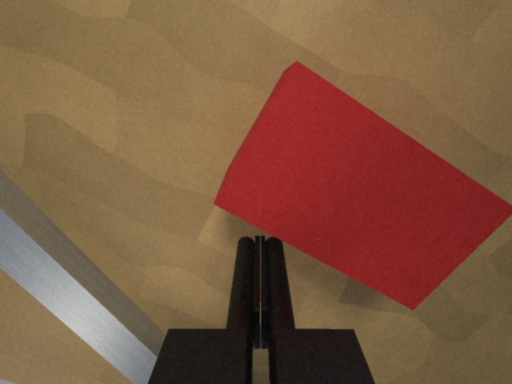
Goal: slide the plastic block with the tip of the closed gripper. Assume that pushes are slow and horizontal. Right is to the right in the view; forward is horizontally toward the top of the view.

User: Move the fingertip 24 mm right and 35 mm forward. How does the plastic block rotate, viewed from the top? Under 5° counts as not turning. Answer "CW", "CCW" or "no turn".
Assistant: CW

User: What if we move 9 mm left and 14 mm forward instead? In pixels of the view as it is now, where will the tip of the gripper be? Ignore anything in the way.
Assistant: (237, 218)

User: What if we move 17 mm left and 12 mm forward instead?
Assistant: (214, 224)
